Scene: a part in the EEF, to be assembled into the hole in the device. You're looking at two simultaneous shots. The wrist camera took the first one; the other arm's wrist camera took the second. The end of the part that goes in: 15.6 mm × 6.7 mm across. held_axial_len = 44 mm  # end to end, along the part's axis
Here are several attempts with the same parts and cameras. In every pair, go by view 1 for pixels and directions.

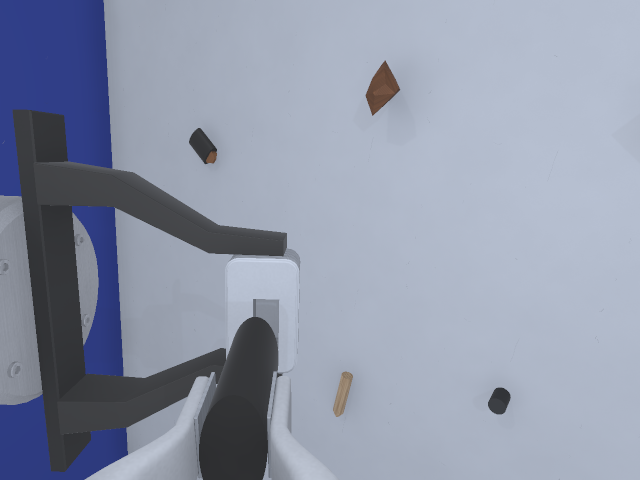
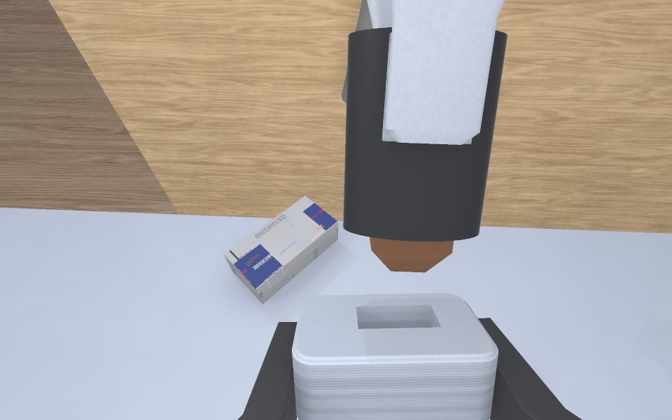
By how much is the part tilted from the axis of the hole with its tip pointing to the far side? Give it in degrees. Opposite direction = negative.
-2.5
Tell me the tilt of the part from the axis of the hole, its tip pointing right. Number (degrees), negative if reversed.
-0.6
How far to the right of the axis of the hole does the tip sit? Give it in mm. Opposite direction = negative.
-0.9
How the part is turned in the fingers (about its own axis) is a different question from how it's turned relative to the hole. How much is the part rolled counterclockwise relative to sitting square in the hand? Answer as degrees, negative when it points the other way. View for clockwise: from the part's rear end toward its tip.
-3.7

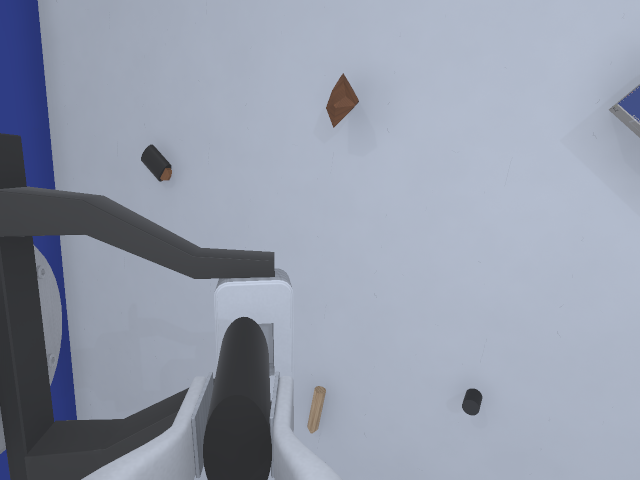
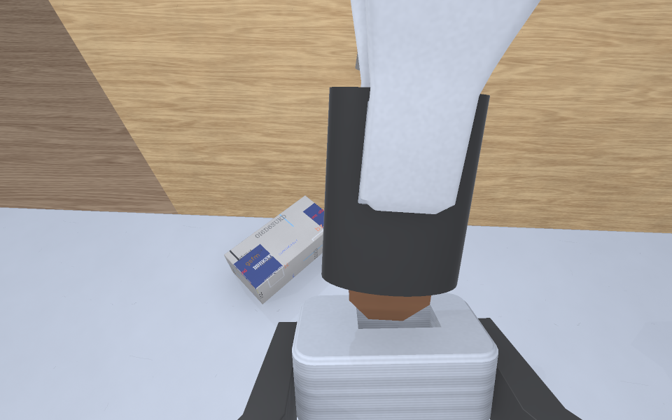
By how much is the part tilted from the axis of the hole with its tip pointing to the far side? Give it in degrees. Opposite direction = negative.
-4.5
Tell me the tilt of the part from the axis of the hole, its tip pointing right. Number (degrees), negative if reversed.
0.8
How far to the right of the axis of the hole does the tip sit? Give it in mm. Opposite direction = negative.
-4.4
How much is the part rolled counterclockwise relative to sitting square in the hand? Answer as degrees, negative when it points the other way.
-0.8
